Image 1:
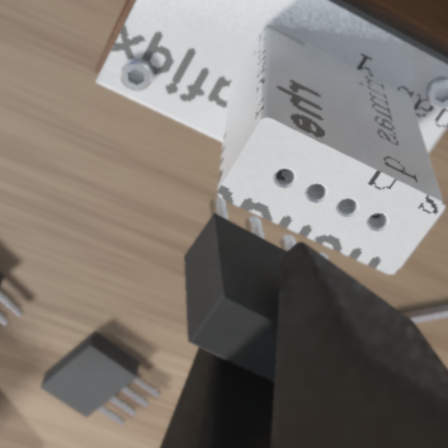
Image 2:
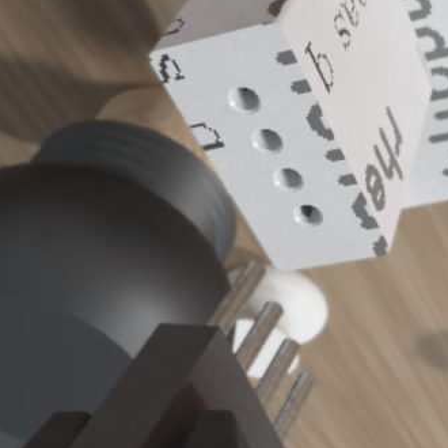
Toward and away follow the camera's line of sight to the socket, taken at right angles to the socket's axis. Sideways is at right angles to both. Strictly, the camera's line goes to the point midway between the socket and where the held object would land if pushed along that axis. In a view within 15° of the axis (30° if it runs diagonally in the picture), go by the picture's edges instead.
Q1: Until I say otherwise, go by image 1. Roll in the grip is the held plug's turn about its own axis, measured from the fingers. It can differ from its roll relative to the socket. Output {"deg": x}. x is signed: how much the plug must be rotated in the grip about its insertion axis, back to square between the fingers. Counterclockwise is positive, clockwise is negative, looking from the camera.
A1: {"deg": -7}
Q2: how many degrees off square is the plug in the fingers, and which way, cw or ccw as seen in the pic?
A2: 7° ccw
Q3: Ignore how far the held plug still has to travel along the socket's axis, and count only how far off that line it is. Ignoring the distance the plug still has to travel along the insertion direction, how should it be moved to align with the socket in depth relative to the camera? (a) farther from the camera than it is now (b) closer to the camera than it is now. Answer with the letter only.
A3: a
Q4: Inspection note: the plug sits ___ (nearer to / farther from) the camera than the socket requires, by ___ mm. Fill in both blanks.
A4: Nearer to, 5 mm
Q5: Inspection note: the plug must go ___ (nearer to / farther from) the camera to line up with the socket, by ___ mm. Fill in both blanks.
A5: Farther from, 5 mm
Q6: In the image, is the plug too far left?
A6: Yes
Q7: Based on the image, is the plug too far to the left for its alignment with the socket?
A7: Yes
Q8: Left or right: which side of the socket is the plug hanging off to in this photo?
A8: left
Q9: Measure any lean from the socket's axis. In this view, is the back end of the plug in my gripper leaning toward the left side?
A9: No
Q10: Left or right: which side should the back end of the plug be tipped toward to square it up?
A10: Left
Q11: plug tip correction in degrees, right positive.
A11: 7
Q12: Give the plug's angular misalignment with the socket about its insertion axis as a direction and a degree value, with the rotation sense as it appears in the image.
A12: clockwise 5 deg
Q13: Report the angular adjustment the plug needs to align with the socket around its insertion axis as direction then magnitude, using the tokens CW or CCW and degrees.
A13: CCW 5
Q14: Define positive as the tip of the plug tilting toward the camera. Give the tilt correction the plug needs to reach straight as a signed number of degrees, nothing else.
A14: 6
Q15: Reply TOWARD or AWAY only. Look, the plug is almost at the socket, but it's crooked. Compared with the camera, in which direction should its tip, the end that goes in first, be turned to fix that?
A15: TOWARD
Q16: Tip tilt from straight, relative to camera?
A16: 6° away from the camera.
